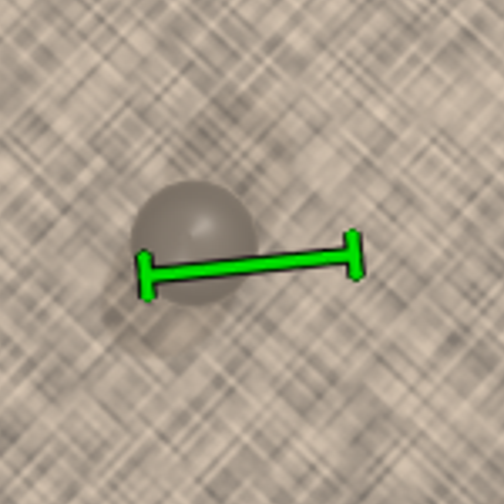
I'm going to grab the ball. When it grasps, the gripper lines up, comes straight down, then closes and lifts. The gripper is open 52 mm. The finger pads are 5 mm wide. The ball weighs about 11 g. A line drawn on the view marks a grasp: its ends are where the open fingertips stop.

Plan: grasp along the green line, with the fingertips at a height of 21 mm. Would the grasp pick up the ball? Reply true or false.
false
